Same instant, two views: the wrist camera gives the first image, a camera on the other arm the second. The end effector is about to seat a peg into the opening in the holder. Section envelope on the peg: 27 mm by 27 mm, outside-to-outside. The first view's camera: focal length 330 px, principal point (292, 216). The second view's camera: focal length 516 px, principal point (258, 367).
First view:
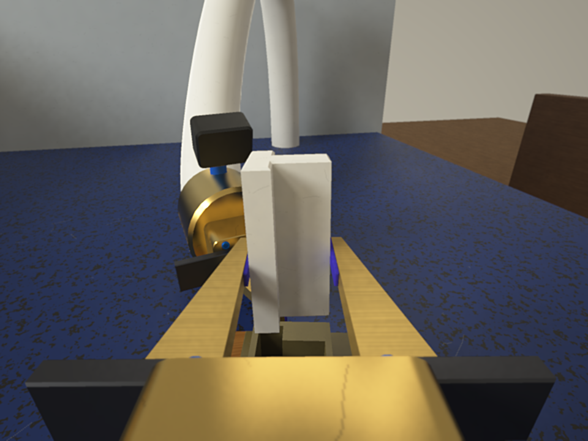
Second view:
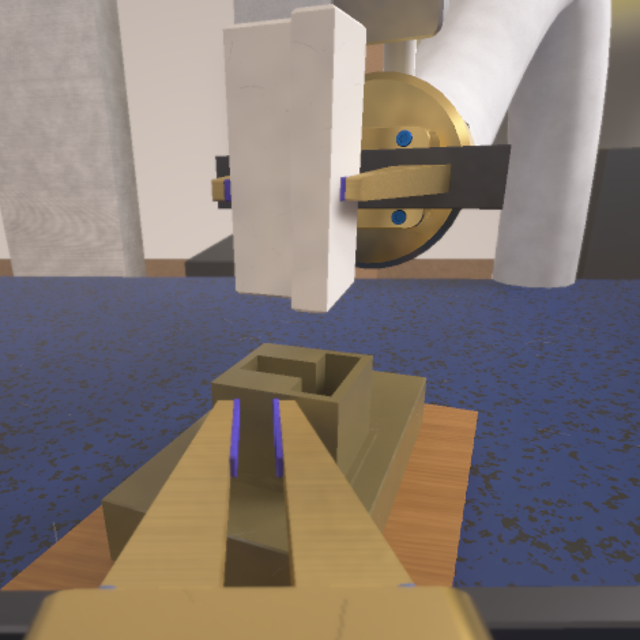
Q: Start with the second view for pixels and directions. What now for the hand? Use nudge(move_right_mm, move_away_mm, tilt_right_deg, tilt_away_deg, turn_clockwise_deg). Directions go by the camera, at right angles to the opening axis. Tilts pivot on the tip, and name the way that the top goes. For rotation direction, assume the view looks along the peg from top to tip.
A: nudge(1.3, 0.6, 0, 4, 2)
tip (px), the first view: (293, 309)
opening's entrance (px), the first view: (290, 351)
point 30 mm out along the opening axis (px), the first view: (290, 293)
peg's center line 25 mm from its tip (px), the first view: (291, 252)
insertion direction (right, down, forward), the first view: [0.00, 0.90, 0.43]
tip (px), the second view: (290, 293)
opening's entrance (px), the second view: (296, 368)
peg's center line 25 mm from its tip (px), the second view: (290, 193)
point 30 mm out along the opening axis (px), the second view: (295, 259)
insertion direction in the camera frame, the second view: [0.03, 0.93, 0.36]
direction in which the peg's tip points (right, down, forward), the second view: [0.03, 0.91, 0.42]
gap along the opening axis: 21.1 mm
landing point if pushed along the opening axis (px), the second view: (291, 369)
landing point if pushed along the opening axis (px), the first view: (293, 349)
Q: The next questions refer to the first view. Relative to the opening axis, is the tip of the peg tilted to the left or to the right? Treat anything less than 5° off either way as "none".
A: none
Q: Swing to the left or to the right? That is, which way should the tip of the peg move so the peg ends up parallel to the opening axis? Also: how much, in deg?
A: 1.4° left
